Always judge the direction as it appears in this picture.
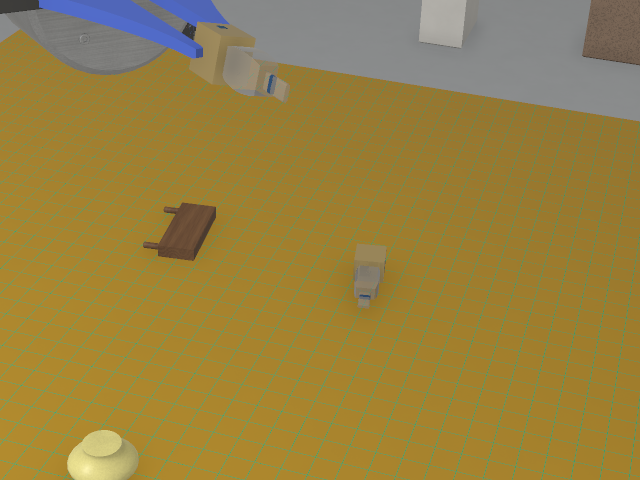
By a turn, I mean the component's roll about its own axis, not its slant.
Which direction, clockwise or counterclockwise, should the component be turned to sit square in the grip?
counterclockwise
